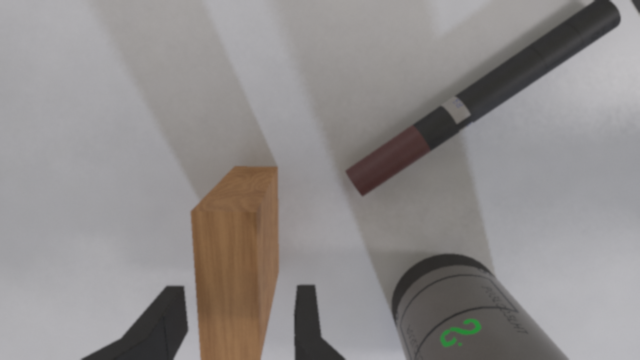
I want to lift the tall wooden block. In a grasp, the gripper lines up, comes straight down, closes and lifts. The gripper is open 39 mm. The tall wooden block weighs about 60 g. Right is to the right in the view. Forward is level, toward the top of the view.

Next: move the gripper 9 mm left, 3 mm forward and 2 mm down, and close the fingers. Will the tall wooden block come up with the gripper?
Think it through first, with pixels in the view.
Open fingertips: [161, 299] and [270, 298]
Their height above the table: 77 mm
Way in: clear.
Between the pads: nothing. They close 3 mm short of it.
Answer: No
